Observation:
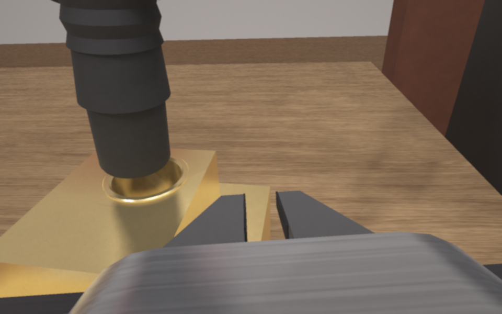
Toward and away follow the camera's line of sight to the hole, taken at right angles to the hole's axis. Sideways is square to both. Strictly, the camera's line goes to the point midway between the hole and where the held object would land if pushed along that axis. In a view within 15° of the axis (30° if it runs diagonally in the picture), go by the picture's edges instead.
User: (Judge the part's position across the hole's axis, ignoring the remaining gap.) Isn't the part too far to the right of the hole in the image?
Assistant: No
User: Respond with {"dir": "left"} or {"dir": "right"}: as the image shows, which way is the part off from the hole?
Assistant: {"dir": "left"}
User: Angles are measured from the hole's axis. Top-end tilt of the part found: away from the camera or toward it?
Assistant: The top end is tilted 3° toward the camera.
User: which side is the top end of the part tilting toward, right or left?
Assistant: right
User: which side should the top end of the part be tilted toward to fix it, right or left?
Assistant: left
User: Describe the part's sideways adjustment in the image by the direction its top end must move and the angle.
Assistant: Left, 3°
